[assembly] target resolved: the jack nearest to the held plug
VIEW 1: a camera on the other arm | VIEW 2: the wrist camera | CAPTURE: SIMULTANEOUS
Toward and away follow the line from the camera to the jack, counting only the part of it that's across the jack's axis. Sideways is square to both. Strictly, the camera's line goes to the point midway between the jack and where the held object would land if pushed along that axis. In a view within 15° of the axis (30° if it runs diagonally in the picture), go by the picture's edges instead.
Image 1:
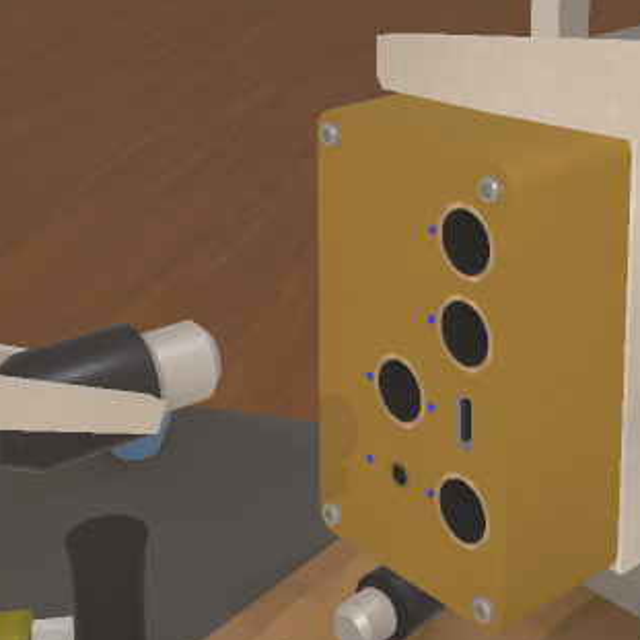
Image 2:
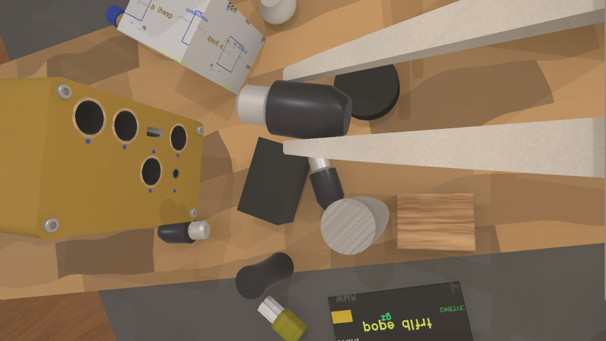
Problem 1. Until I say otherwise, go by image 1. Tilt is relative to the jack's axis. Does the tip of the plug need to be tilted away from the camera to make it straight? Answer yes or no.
yes
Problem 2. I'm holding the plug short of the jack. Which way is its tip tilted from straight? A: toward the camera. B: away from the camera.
A
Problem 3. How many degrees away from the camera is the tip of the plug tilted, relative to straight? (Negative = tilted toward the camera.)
-6°
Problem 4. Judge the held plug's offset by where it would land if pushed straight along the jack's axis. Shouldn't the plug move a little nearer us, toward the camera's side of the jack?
No
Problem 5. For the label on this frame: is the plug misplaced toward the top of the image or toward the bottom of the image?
Bottom
